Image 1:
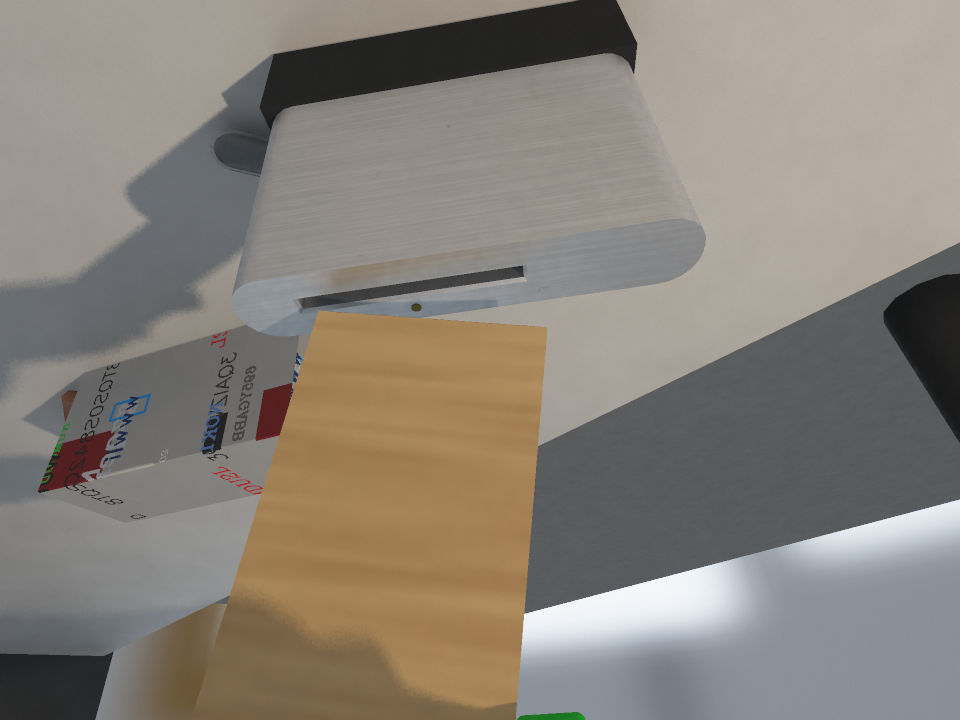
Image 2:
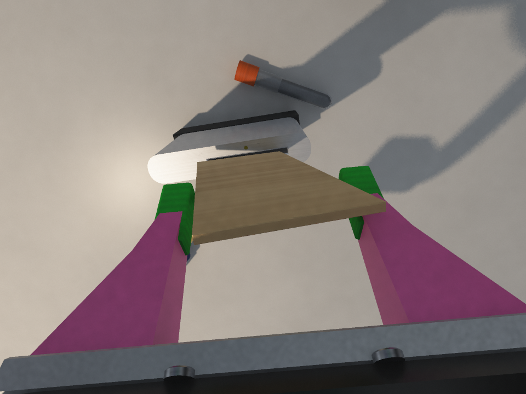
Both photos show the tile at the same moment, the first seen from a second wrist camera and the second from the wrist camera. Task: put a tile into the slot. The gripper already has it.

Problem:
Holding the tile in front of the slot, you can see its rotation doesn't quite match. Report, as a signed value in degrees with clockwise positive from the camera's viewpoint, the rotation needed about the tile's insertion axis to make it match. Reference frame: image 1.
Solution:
-4 degrees

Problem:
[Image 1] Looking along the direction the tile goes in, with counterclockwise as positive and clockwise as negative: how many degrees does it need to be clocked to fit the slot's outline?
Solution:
4°

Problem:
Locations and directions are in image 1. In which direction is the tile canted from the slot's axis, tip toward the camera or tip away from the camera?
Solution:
toward

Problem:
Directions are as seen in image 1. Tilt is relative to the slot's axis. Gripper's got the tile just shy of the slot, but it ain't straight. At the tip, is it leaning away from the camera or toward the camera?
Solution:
Toward

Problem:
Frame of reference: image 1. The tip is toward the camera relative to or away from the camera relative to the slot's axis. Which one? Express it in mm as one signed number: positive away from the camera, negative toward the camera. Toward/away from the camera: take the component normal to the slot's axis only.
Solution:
1

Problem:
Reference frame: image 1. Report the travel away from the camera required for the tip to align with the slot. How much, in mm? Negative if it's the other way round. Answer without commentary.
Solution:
-1

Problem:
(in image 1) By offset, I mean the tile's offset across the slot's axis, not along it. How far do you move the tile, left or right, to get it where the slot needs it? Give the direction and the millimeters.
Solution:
4 mm left

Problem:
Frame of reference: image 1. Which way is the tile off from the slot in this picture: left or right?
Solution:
right

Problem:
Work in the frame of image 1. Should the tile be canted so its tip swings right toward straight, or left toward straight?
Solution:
Left

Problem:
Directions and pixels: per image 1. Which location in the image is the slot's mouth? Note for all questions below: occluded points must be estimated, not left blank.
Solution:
(410, 290)

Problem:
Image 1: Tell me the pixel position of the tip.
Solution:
(431, 321)

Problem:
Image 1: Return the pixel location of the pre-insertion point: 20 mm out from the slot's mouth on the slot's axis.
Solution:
(411, 377)

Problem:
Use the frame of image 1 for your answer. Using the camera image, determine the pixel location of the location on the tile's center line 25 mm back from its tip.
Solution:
(405, 449)

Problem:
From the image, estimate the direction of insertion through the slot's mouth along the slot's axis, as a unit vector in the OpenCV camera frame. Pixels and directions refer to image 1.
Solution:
[-0.08, -0.82, 0.57]

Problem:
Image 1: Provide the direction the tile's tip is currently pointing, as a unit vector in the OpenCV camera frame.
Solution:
[0.13, -0.88, 0.46]

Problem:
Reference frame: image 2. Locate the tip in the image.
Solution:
(239, 158)

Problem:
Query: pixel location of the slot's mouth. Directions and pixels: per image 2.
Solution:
(247, 156)

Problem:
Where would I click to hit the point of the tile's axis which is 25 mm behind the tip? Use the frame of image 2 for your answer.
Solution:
(246, 166)

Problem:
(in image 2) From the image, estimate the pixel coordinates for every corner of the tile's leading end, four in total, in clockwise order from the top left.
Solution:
(197, 162), (279, 151), (279, 155), (198, 166)

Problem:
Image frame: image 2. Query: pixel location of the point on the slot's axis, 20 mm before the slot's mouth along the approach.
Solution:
(245, 167)

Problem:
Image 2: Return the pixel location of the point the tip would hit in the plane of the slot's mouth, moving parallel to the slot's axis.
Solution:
(240, 155)

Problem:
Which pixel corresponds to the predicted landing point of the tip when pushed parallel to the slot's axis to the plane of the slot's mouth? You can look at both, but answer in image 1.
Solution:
(430, 292)
